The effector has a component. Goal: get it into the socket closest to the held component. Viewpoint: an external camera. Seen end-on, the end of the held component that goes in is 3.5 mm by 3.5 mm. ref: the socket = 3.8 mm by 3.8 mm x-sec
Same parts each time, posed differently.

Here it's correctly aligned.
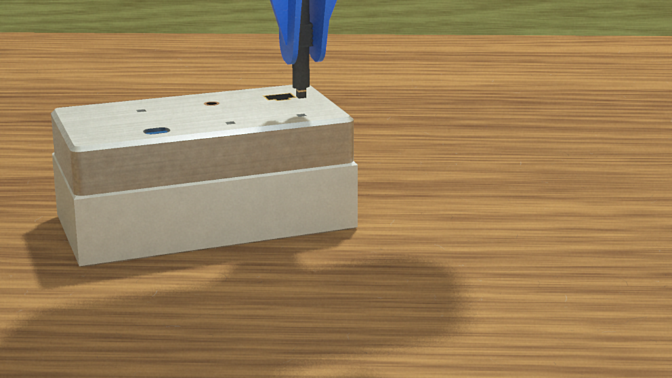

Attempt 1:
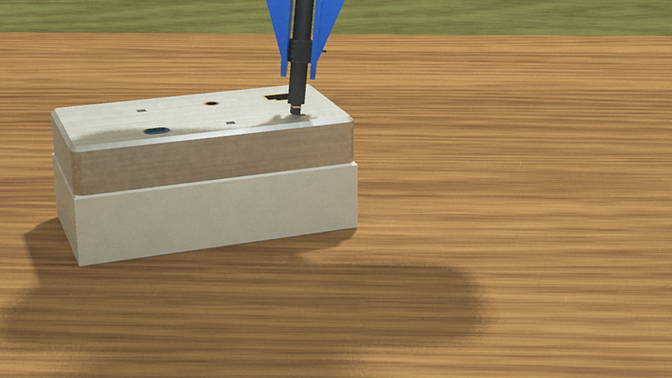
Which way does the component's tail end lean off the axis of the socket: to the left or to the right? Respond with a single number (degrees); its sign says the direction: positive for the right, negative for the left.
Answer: +6

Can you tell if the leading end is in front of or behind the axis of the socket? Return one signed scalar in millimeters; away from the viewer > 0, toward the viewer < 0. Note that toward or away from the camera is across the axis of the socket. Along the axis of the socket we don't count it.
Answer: +0.5

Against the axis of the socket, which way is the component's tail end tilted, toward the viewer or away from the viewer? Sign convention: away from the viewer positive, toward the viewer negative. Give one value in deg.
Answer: +6

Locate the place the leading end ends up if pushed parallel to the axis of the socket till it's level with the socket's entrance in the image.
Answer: [295, 114]

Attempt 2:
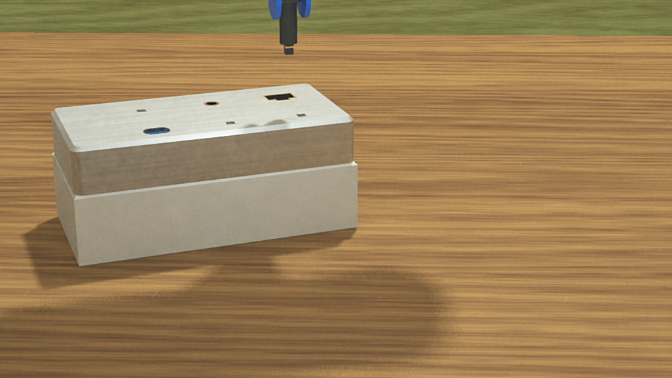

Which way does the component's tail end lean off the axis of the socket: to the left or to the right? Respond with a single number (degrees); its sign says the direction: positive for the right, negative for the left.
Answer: 0

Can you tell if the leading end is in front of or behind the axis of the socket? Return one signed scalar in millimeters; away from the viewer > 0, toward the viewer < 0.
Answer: +2.6

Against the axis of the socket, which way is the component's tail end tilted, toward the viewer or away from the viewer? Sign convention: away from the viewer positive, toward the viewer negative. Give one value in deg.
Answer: 0

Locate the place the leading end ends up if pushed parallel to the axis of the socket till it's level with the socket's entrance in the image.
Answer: [289, 113]
